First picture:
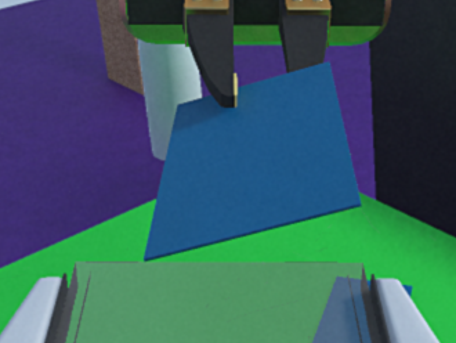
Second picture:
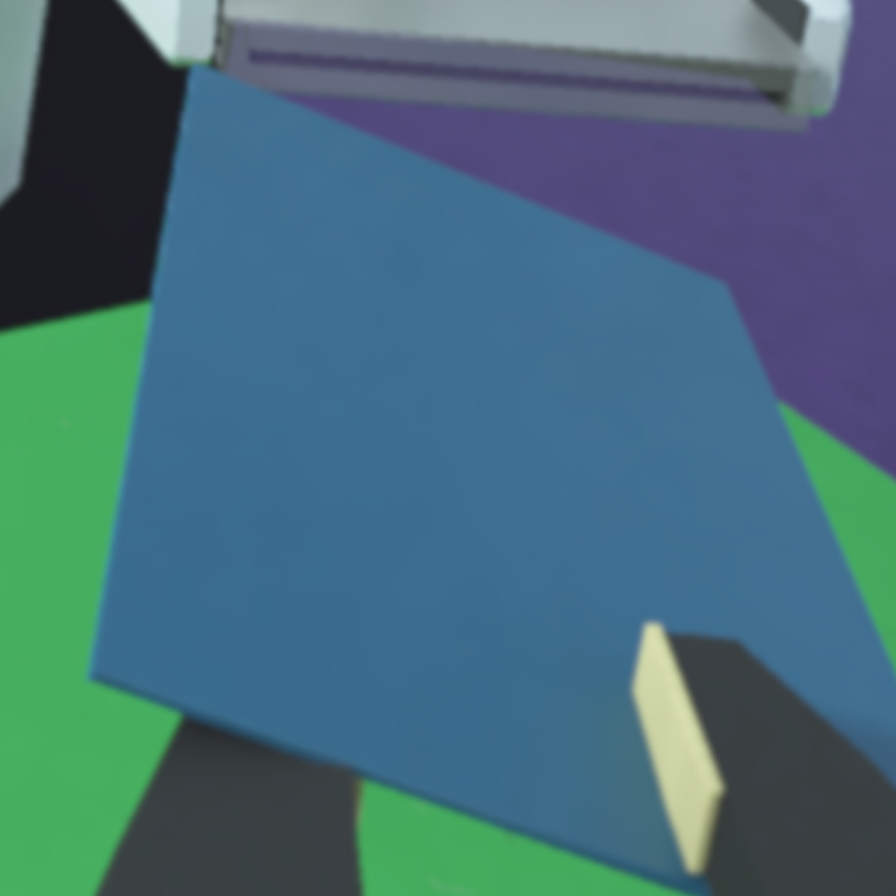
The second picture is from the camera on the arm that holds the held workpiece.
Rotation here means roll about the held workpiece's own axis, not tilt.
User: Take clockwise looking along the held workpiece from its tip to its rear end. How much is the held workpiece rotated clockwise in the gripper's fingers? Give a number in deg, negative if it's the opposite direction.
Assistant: -19
